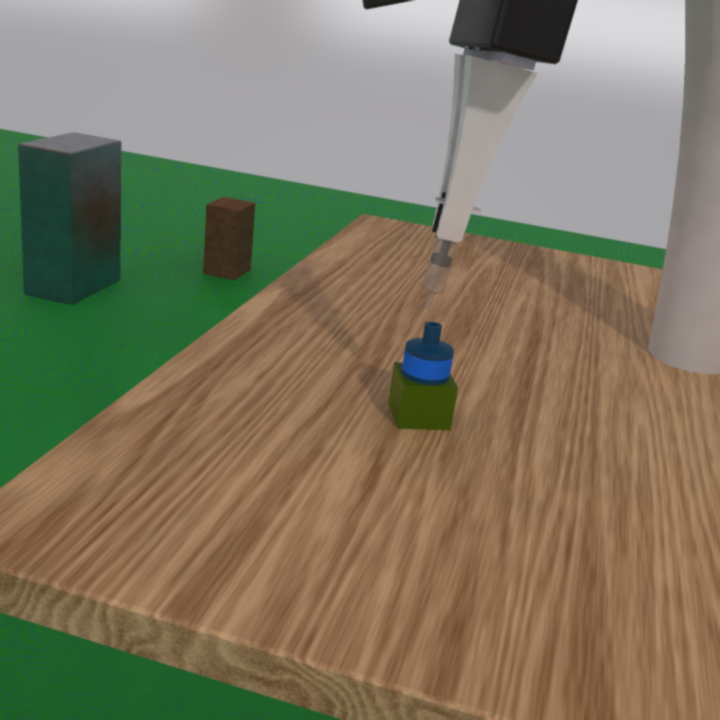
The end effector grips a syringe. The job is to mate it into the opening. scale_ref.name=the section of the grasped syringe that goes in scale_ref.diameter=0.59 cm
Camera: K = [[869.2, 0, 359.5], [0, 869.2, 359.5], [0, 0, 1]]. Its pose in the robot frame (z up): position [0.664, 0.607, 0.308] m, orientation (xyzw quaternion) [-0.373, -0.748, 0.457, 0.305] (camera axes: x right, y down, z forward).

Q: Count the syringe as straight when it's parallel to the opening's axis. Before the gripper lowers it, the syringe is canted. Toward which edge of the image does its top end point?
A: Right
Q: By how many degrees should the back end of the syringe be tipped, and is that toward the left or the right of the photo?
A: 8°, toward the left.
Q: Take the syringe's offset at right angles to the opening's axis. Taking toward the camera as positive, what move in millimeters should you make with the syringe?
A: 11.0 mm
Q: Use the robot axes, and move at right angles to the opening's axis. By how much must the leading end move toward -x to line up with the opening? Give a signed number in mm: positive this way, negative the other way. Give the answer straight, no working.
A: -7.2
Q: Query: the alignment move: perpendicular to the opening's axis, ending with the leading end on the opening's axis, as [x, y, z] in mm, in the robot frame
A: [7.2, 10.6, 0.0]
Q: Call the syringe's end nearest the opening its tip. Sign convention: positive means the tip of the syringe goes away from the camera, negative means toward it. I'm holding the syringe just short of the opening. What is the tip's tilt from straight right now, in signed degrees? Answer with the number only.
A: -5
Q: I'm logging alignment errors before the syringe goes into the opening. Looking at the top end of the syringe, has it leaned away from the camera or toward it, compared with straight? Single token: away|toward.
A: away
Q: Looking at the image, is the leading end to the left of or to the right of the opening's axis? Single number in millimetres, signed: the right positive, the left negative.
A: -6.5
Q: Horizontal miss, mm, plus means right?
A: -6.5 mm
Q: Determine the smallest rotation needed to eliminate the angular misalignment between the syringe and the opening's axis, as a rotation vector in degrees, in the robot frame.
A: [5, 8, 0]
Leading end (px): (426, 308)
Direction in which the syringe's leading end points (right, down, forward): [-0.26, 0.91, 0.33]
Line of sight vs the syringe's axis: 75°
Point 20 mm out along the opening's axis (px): (437, 297)
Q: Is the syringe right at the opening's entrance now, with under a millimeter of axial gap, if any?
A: No
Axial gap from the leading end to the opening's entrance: 7.2 mm
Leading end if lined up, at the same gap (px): (435, 315)
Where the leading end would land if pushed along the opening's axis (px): (425, 317)
